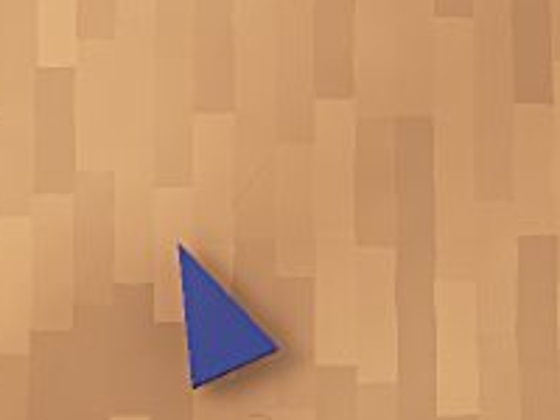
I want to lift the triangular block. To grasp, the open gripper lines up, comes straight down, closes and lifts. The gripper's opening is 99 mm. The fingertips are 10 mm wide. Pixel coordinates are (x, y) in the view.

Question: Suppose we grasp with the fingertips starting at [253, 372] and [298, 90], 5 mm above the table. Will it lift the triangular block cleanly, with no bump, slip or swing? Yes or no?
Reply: No
